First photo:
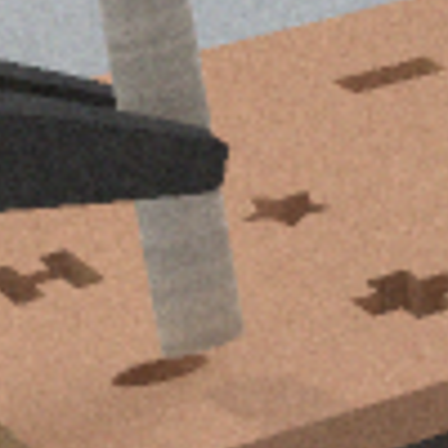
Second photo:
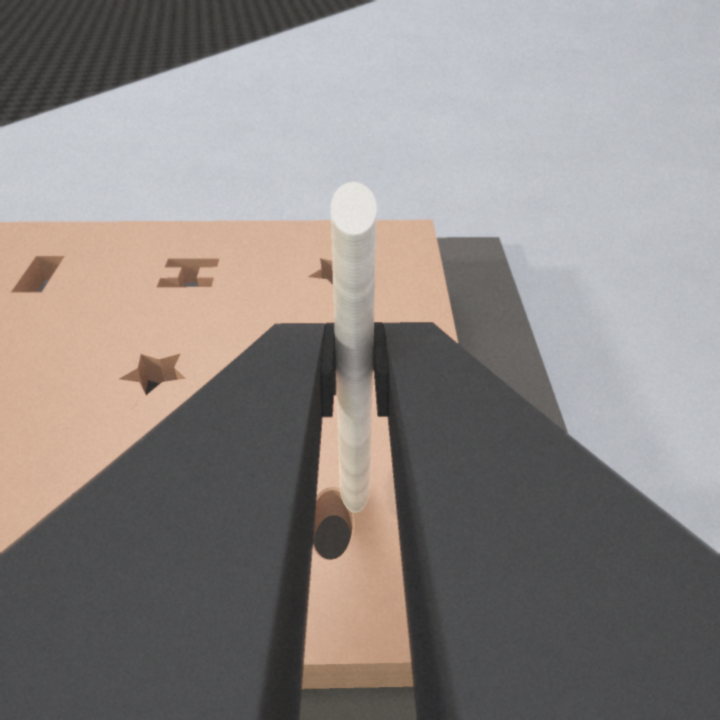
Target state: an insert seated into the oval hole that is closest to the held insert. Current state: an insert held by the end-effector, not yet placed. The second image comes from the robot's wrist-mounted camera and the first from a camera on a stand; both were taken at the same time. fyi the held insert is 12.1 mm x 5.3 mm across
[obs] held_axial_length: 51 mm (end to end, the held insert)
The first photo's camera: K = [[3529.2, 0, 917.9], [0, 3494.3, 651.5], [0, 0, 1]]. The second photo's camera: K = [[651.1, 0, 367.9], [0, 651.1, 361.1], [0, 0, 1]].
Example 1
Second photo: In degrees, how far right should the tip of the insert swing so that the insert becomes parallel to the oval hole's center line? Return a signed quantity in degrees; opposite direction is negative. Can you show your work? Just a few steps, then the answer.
Tip at (355, 482)
50 mm back along its center line: (353, 215)
If it were straight, that would be at (352, 208)
The difference has a component of 0.8 px right
At about 8.56 px/mm, that's 0.8 / 8.56 = 0.1 mm
Its upper end leans asin(0.1 / 50) = 0° that way
Answer: 0
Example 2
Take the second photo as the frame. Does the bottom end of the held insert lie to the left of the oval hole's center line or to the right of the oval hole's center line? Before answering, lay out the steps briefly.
Tip at (355, 482), oval hole at (331, 521)
Gap along the axis ≈ 4.0 mm
Pushed straight in, it lands at (355, 497)
Its miss has a component of 24.5 px right
Scale that way ≈ 5.95 px/mm
Offset = 24.5 / 5.95 = 4.1 mm
Answer: right
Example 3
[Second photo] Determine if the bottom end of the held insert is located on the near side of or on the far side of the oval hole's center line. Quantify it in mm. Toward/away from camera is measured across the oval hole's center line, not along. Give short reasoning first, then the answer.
The second photo: tip at (355, 482), oval hole at (331, 521)
The first photo: tip at (203, 342), oval hole at (160, 368)
Let g be the gap along the axis, d the offset away from the second photo's camera, and s the offset to the right in the second photo
s ≈ 4.1 mm
In the second photo it looks 6.1 mm out along the axis: 0.59 g + 0.81 d - 0.03 s = 6.1
In the first photo it looks 2.9 mm out along the axis: 0.9 g + 0.17 d - 0.39 s = 2.9
Solving: g = 4.1 mm, d = 4.7 mm
Answer: 4.7 mm to the far side
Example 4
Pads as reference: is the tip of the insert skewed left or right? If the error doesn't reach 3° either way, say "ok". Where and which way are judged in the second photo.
ok
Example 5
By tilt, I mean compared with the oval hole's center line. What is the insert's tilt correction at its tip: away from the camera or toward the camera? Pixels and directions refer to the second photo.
The tip needs 2° toward the camera.
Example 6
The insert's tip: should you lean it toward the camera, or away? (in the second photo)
toward
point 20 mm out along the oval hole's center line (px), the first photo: (140, 232)
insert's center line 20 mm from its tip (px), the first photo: (180, 206)
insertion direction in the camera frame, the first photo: [0.02, 0.86, 0.51]
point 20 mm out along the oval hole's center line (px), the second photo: (327, 438)
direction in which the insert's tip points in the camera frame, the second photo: [-0.01, 0.74, 0.67]
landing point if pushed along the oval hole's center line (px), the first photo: (206, 369)
